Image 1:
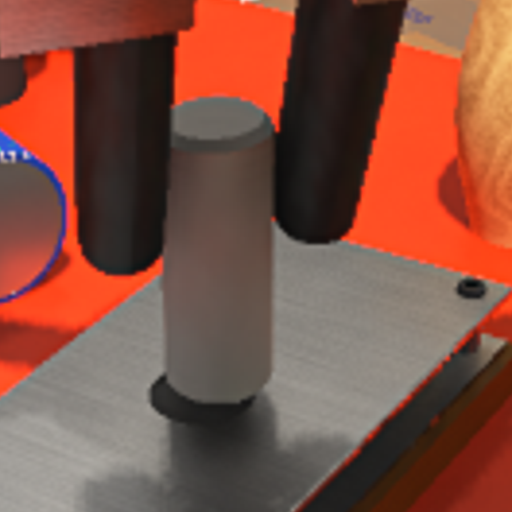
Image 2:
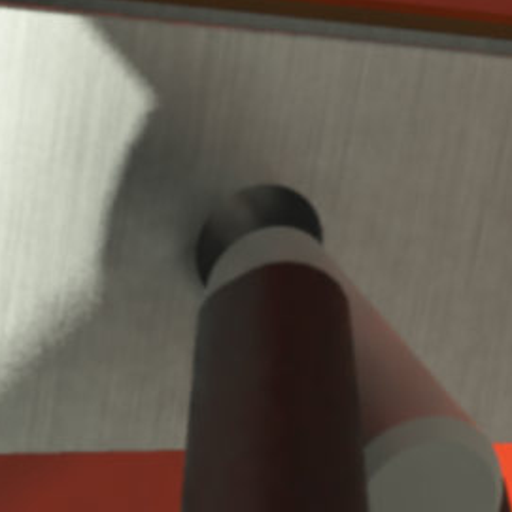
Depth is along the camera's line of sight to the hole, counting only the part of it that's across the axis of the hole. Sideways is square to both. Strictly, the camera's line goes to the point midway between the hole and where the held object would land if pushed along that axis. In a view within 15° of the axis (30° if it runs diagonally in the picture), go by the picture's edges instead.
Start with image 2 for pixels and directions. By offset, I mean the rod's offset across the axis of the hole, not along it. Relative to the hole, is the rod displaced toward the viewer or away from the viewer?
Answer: Away from the viewer
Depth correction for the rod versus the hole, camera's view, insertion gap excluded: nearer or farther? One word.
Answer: nearer
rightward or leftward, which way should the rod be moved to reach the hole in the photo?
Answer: rightward
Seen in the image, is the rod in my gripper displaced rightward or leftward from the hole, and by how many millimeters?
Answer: Leftward, 2.1 mm
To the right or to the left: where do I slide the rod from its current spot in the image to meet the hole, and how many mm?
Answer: To the right, 2.1 mm
